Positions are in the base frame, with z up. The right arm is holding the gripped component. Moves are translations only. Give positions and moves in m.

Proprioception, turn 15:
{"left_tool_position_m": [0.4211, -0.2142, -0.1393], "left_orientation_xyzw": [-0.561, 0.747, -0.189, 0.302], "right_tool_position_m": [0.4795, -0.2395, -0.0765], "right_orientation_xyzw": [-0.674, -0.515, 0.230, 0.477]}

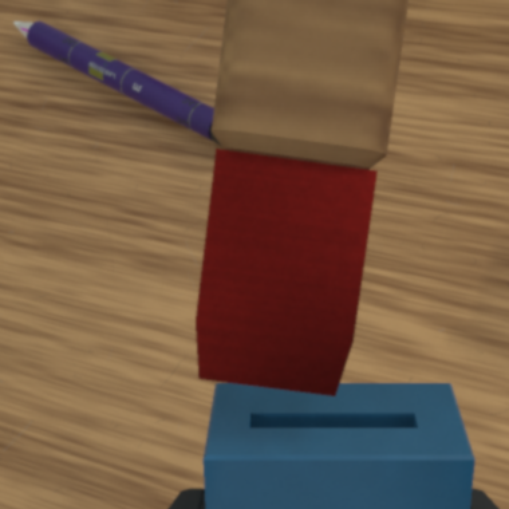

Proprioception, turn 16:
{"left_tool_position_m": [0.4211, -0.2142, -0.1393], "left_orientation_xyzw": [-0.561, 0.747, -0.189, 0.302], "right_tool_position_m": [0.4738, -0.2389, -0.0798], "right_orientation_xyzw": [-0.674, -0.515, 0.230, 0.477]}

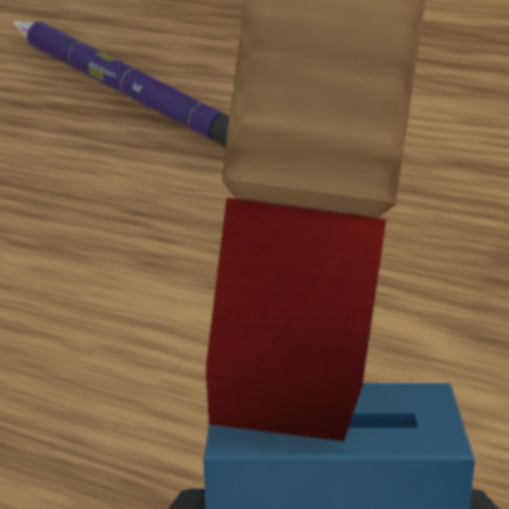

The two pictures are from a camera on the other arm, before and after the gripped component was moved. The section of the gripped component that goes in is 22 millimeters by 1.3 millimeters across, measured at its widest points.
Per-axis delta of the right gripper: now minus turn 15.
[-0.0057, 0.0006, -0.0033]
